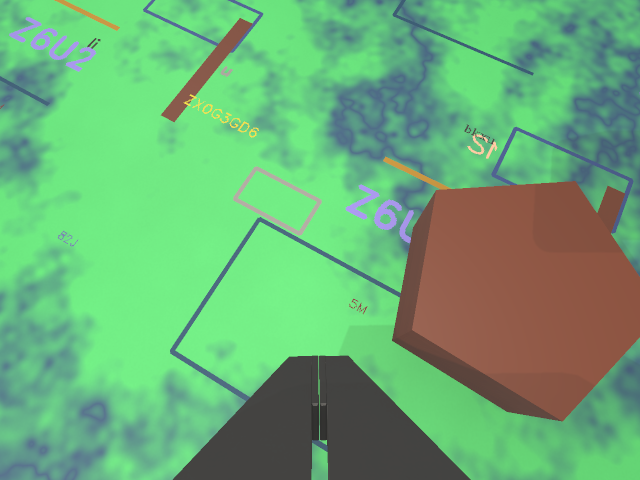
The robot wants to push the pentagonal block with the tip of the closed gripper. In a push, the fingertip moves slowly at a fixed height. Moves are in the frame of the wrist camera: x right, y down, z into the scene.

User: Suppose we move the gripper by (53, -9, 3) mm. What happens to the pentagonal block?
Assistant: It slides, and turns counterclockwise by about 15° (seen from above).

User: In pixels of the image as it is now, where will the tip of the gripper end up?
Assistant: (488, 339)

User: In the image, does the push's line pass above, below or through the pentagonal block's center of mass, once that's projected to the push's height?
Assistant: Below it

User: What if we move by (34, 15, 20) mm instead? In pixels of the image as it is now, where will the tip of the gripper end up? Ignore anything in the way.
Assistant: (413, 396)

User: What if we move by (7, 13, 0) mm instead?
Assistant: (341, 413)

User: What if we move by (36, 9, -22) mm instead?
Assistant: (460, 435)
